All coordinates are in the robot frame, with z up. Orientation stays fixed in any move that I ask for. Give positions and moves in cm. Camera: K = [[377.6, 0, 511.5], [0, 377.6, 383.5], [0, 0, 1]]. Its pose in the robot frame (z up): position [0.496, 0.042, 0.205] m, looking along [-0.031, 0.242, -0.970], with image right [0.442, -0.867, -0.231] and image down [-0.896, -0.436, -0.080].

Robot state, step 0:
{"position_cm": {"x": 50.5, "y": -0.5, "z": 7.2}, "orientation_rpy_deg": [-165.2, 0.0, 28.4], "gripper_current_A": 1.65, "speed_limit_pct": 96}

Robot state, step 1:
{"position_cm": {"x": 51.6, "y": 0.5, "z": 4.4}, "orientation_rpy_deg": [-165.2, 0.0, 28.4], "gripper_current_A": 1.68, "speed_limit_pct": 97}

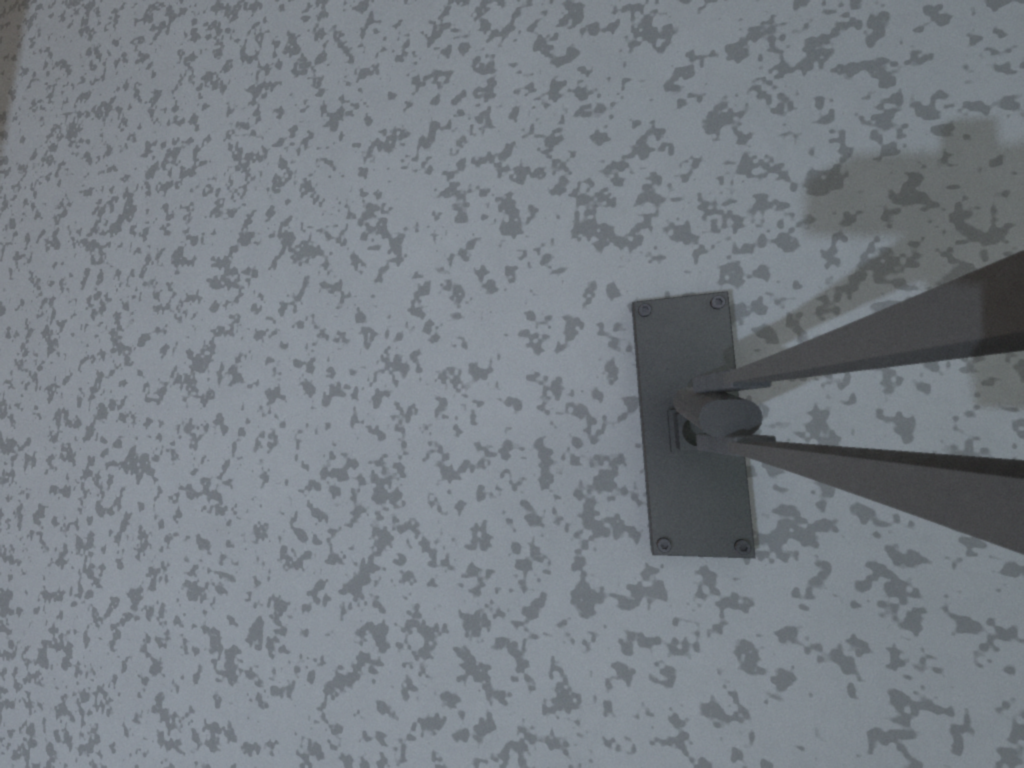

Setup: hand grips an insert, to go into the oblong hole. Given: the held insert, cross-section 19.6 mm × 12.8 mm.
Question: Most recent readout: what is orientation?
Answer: [-165.2, 0.0, 28.4]

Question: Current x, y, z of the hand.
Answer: {"x": 51.6, "y": 0.5, "z": 4.4}

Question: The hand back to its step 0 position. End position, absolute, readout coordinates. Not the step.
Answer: {"x": 50.5, "y": -0.5, "z": 7.2}
